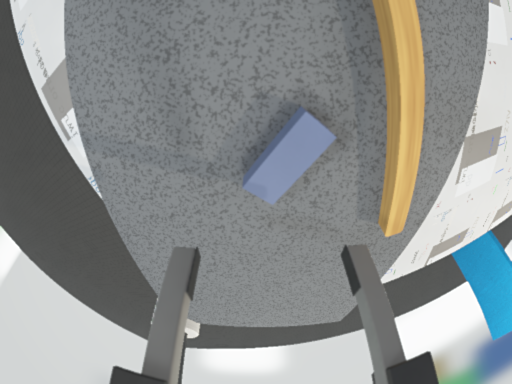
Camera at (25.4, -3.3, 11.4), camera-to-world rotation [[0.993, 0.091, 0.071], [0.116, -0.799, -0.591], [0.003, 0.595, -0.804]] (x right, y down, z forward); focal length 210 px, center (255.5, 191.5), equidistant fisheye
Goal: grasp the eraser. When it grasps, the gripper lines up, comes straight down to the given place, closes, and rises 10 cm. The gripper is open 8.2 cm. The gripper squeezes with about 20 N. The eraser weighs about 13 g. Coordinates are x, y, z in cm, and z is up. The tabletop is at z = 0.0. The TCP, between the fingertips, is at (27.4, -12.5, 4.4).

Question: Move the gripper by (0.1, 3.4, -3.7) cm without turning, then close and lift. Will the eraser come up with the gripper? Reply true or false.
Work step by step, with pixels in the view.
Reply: Open fingertips: (210, 165) and (345, 166)
Their height above the table: 0.7 cm
Way in: clear.
The fingers overlap it by 0.5 cm from their tips.
Width at the pads: 3.3 cm
Once gripped, the pads press on it about 10° from head-on.
Weight: about 13 g
Center of mass: (286, 158), 0.5 cm horizontally from the middle of where it's gripped
The pads can hold that.
Answer: true

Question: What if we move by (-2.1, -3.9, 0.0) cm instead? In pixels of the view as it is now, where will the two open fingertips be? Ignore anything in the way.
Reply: (176, 280) and (292, 283)

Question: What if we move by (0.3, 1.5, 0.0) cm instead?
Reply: (202, 234) and (357, 231)

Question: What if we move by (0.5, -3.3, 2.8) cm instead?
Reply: (205, 318) and (338, 314)

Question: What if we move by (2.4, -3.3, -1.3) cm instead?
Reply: (239, 268) and (347, 263)

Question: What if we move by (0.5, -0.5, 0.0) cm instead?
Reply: (208, 257) and (346, 254)

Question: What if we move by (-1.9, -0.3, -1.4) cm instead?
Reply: (175, 233) and (307, 234)
